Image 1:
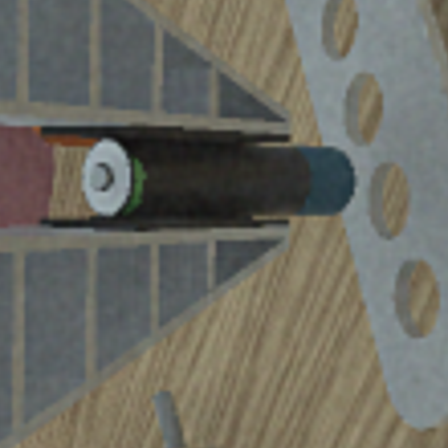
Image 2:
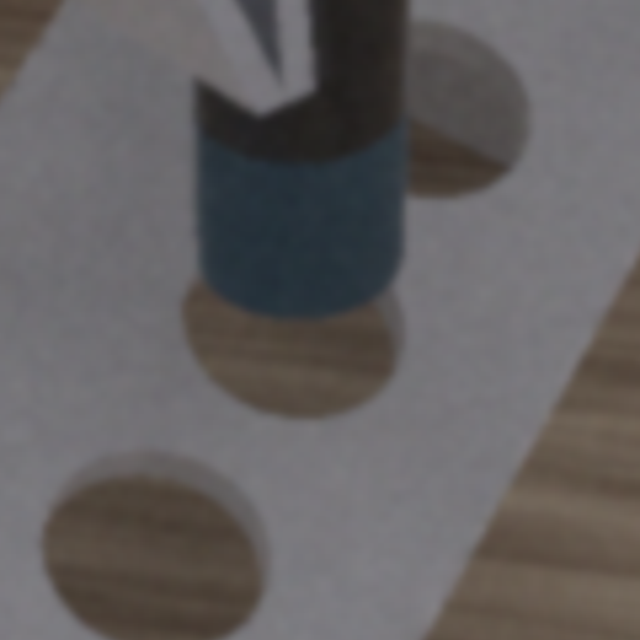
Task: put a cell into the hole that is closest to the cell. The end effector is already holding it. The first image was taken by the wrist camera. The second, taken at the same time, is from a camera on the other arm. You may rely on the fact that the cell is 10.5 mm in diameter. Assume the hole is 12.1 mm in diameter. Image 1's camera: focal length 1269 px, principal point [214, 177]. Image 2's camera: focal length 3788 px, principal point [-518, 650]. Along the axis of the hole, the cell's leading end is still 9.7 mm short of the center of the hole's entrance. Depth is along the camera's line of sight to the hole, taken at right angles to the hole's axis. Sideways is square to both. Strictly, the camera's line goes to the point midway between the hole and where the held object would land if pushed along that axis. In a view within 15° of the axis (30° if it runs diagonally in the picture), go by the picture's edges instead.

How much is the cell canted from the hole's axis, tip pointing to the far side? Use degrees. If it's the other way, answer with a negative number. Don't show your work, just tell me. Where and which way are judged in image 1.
+20
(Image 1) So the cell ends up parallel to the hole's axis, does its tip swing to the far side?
No
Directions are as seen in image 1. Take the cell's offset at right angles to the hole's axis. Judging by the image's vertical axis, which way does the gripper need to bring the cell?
Down
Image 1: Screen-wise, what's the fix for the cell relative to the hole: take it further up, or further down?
Take it further down on the screen.
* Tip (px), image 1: [330, 181]
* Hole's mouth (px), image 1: [388, 200]
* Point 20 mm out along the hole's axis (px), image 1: [272, 199]
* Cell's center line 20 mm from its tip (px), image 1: [238, 179]
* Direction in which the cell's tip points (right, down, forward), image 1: [0.71, 0.01, 0.70]
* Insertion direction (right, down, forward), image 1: [0.91, 0.01, 0.41]
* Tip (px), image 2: [299, 258]
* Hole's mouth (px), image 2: [293, 322]
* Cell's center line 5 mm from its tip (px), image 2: [300, 182]
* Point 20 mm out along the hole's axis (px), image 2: [378, 106]
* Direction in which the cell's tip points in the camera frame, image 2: [0.15, 0.69, 0.71]
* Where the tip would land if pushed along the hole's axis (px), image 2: [262, 357]
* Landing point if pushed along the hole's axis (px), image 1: [385, 182]
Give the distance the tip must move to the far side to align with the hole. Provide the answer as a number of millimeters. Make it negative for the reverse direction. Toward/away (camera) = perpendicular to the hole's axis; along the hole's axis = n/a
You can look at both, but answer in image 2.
+2.8
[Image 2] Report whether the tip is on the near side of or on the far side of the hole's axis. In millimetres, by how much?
2.8 mm to the near side
